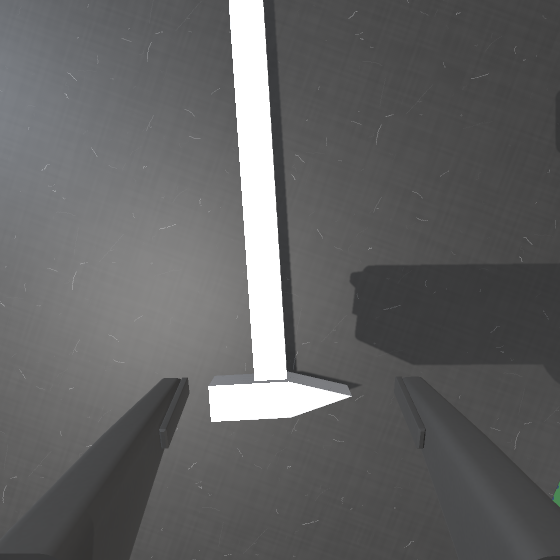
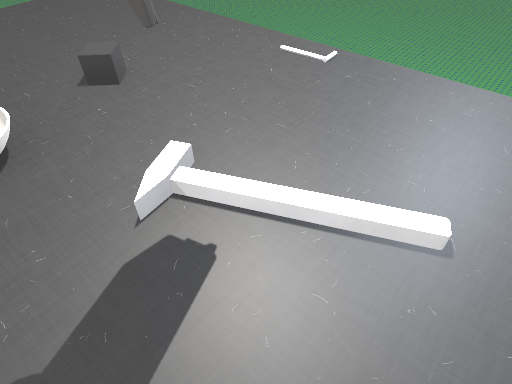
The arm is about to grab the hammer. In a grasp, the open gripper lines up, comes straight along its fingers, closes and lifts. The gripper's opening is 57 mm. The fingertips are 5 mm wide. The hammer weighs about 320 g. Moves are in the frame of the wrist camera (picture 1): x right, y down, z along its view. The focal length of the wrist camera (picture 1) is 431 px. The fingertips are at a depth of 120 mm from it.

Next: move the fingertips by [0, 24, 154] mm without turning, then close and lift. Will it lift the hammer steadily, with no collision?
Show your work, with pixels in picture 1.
Open fingertips: [239, 364] and [329, 363]
Their height above the table: 13 mm
Way in: clear.
The fingers overlap it by 5 mm from their tips.
Width at the pads: 19 mm
Once gripped, the pads press on it head-on.
Weight: about 320 g
Center of mass: [266, 364]
The pads can hold that.
Answer: Yes.
